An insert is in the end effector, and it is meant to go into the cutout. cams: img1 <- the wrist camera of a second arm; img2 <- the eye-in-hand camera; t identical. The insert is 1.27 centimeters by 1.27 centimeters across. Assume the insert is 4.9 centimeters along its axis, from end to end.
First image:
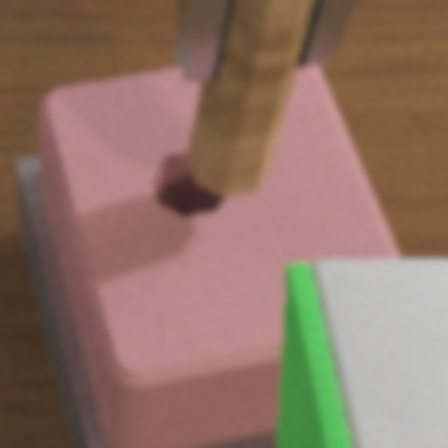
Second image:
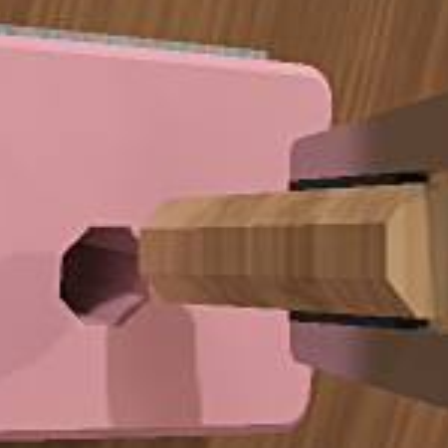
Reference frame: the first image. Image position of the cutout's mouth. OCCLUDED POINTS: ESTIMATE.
[189, 183]

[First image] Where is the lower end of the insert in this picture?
[227, 164]

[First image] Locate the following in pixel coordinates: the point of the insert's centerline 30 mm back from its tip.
[256, 40]

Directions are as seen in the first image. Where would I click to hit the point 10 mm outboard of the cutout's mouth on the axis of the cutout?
[192, 146]

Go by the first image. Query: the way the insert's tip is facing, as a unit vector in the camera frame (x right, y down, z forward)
[-0.08, 0.72, 0.69]

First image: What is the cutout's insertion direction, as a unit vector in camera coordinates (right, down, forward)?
[0.01, 0.71, 0.70]

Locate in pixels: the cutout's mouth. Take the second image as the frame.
[106, 277]

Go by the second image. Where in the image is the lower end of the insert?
[184, 250]

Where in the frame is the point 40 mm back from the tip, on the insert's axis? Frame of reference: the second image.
[381, 250]

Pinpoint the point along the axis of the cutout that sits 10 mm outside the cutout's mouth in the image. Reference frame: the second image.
[143, 285]

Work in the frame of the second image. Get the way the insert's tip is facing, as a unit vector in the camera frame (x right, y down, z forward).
[-0.34, 0.00, 0.94]

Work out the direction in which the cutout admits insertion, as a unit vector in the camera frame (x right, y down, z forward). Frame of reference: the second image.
[-0.33, -0.09, 0.94]

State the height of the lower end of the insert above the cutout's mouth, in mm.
10.5 mm

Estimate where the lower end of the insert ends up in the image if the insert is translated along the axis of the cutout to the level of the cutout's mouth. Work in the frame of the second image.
[144, 243]

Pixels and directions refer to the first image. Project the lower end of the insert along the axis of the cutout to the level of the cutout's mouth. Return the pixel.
[224, 202]

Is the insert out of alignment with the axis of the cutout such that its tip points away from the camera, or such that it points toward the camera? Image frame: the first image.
toward

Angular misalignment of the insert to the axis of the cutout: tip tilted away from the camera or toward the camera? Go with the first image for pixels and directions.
toward

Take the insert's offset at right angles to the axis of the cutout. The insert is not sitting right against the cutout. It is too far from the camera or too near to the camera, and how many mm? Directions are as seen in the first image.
Too near to the camera, by 3.4 mm.

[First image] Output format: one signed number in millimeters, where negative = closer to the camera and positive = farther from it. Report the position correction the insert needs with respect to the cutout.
3.4

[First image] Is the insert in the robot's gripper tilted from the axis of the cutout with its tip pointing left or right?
left

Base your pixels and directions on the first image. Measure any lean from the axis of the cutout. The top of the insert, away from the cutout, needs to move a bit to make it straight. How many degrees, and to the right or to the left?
5° to the left
